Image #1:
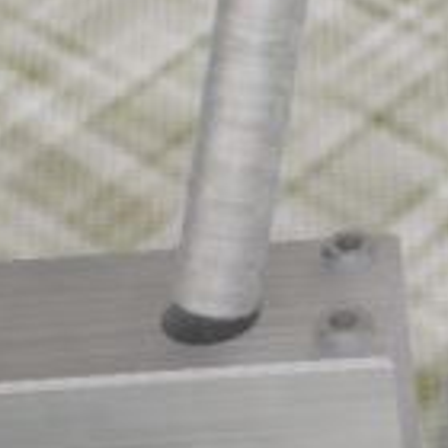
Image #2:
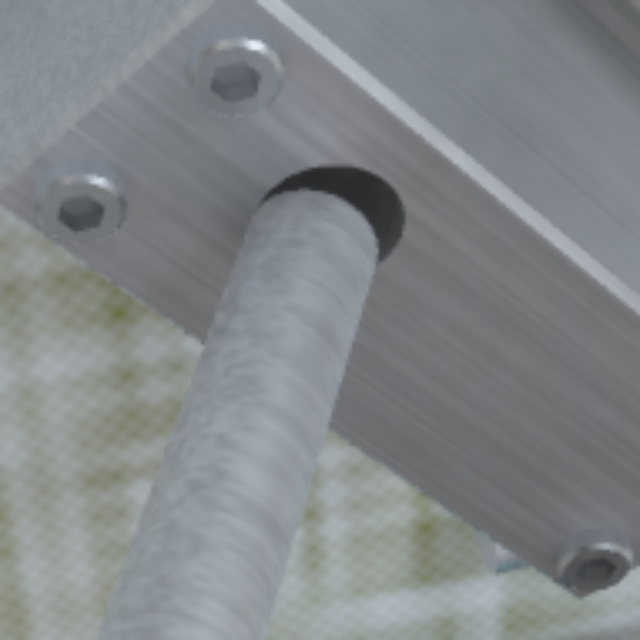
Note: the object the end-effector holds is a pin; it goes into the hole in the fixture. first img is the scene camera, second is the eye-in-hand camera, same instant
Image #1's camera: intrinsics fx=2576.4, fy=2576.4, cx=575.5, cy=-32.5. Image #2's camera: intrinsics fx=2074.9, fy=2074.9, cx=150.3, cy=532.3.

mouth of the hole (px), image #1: [210, 316]
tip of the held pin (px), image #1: [215, 298]
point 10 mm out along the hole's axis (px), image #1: [200, 243]
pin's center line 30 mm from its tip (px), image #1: [253, 58]
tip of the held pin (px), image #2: [312, 245]
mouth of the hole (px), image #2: [328, 225]
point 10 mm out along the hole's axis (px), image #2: [340, 316]
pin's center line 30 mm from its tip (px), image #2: [220, 519]
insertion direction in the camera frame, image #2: [-0.03, -0.76, 0.65]
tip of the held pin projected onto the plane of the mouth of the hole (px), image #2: [310, 231]
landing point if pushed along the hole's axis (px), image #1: [216, 309]

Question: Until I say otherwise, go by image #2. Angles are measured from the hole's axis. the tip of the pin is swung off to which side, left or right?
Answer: right

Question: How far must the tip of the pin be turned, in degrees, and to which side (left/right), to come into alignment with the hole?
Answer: 15 degrees, left

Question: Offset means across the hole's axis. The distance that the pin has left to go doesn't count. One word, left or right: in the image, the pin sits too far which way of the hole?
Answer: left

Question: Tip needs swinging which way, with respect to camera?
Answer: Toward the camera.

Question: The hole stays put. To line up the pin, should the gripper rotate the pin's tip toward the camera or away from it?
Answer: Rotate the tip 6° toward the camera.

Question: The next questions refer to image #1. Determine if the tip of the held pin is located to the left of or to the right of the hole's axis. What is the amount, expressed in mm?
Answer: right, 1 mm
